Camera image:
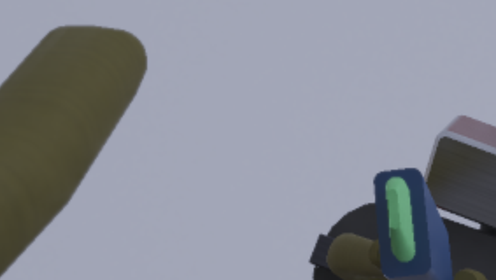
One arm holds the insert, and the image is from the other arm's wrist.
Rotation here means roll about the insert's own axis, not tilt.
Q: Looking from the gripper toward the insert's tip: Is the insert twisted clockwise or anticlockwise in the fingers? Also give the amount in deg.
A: clockwise, 26 deg
